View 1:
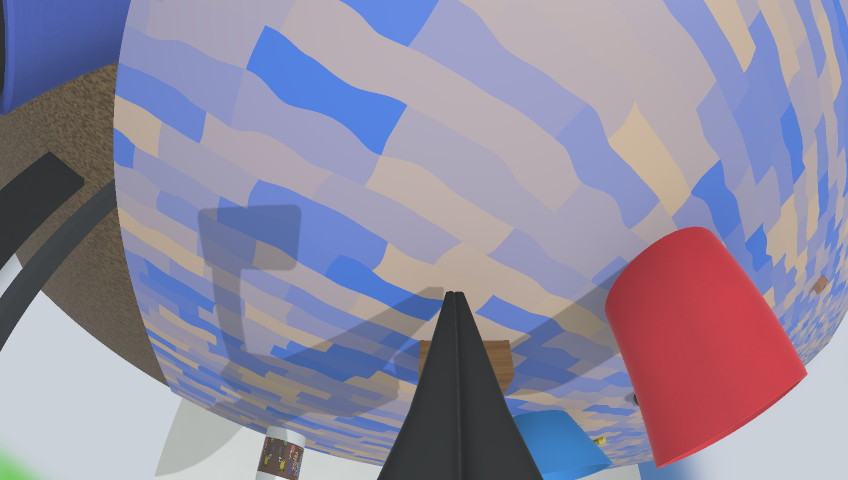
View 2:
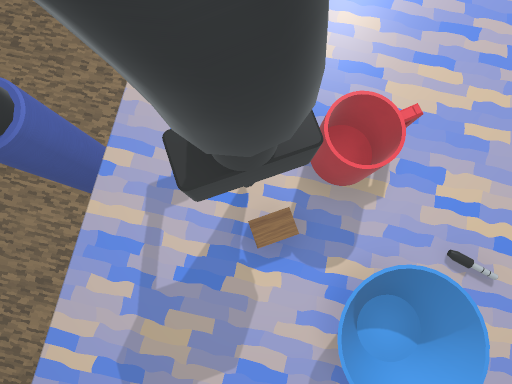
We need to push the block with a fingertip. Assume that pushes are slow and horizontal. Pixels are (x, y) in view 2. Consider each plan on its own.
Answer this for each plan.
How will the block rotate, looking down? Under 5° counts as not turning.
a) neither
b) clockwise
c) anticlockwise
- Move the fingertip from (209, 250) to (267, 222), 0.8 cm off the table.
b
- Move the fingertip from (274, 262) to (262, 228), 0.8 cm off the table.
b
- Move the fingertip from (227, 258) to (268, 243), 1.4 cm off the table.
c
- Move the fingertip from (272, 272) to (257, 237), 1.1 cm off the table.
b
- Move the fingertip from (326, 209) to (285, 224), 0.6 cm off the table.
a
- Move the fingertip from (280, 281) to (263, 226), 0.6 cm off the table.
b
